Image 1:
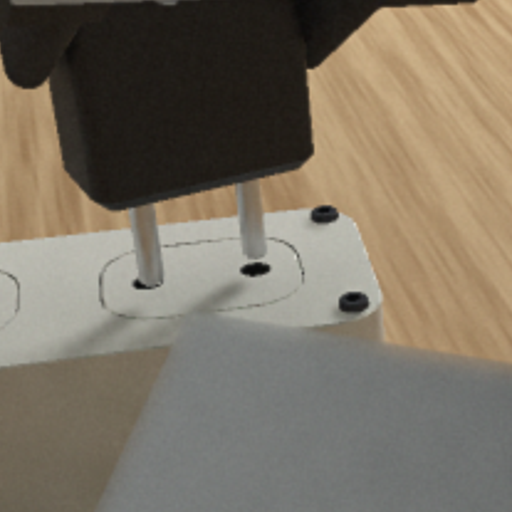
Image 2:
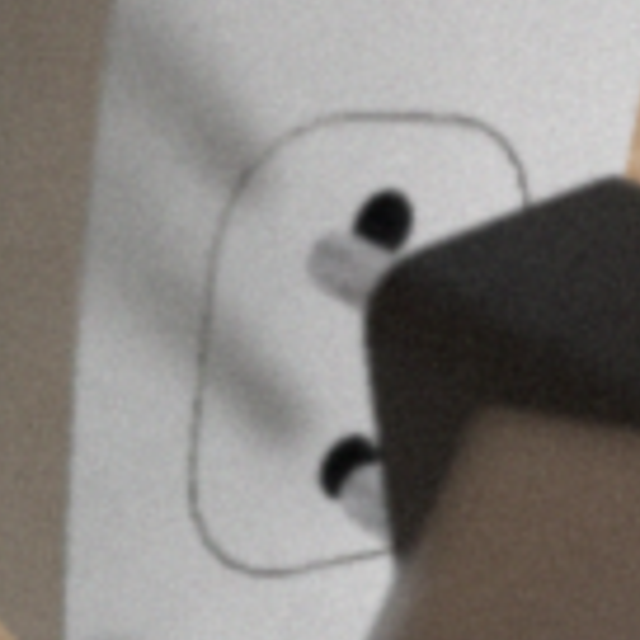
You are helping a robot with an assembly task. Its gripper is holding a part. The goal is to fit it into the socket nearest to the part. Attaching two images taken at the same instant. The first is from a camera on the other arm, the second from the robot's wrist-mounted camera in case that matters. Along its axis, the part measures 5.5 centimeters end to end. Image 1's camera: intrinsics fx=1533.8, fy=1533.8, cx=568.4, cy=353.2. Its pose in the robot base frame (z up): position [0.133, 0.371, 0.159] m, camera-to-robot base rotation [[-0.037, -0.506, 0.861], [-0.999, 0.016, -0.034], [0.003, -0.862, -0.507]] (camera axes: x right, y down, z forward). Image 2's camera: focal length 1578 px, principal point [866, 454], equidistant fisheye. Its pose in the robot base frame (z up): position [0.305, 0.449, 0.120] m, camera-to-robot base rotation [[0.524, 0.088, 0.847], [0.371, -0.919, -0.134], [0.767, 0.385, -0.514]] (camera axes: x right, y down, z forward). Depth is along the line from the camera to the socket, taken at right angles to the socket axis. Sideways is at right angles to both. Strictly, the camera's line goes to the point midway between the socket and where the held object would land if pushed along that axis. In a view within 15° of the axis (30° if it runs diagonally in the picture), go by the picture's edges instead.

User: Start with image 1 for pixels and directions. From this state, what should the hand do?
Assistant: Roll the part 17 deg clockwise, as seen from its rear end. Shift the part 0.6 mm left and 4.1 mm to the far side. Then guide it straight in.

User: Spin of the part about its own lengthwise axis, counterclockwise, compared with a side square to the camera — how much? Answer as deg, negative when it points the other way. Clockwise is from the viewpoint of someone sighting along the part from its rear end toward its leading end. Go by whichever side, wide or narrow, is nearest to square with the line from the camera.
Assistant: 18

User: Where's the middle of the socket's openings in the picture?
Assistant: [202, 275]

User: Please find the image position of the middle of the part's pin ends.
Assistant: [204, 267]

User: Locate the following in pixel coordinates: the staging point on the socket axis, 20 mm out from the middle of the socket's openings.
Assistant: [188, 173]

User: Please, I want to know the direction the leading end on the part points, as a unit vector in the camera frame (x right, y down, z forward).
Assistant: [0.00, 0.86, 0.51]

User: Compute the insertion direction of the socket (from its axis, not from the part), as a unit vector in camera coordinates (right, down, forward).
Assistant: [0.00, 0.86, 0.51]

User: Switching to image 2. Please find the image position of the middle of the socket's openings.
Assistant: [364, 349]

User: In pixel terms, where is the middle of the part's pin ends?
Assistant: [344, 379]

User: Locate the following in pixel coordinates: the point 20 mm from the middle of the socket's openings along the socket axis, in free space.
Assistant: [536, 454]

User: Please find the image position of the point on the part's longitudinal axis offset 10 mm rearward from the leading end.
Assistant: [427, 433]

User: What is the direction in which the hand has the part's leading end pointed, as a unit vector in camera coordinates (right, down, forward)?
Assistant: [-0.77, -0.38, 0.51]

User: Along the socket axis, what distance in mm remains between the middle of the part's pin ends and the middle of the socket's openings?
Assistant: 3.6 mm

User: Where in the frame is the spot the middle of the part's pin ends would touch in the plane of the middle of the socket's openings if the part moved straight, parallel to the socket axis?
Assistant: [317, 362]

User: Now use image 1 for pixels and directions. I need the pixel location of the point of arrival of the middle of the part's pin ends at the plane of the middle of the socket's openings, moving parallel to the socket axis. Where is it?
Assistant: [207, 285]

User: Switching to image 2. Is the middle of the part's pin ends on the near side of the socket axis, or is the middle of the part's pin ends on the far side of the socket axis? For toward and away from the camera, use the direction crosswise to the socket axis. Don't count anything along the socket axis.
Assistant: near side

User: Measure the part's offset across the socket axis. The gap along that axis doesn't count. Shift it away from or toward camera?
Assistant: Away
